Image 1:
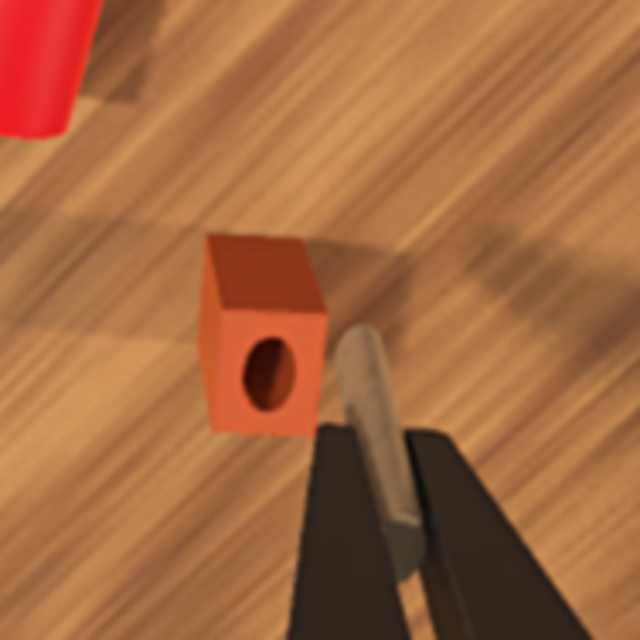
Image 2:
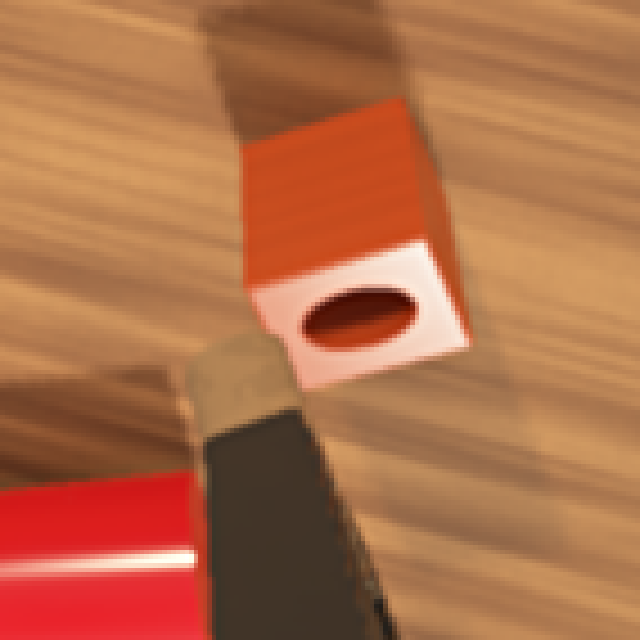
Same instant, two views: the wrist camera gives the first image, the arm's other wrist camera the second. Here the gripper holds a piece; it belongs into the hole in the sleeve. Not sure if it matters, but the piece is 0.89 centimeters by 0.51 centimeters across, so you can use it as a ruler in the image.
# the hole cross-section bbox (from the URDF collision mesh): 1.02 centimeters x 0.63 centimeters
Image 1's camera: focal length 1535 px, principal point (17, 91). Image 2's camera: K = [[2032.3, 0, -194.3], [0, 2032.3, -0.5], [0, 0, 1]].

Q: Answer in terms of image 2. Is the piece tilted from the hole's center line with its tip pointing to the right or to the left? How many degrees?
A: left, 10°

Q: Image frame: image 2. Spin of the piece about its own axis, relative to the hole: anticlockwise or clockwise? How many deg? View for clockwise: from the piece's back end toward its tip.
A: 0°

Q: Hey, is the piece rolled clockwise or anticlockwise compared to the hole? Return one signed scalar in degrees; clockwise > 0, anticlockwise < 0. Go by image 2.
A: 0

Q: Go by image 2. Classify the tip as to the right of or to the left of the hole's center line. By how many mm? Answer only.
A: left, 10.6 mm

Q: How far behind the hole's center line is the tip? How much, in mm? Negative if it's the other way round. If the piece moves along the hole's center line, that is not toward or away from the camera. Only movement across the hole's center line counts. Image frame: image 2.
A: -4.7

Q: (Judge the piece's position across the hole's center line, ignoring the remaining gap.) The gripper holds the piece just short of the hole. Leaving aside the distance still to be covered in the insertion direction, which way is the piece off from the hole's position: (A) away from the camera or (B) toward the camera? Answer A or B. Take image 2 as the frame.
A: B
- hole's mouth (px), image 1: (269, 375)
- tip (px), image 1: (358, 355)
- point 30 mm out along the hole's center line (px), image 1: (305, 519)
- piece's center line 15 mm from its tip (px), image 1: (376, 447)
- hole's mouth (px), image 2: (359, 319)
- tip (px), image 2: (234, 359)
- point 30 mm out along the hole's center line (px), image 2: (386, 565)
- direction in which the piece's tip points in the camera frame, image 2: [-0.01, -0.44, 0.90]
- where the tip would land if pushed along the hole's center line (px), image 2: (232, 280)
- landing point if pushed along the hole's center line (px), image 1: (341, 311)

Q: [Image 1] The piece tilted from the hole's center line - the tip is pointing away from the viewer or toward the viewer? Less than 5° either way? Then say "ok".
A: toward

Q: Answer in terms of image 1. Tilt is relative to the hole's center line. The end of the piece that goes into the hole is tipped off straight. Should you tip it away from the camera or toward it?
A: away
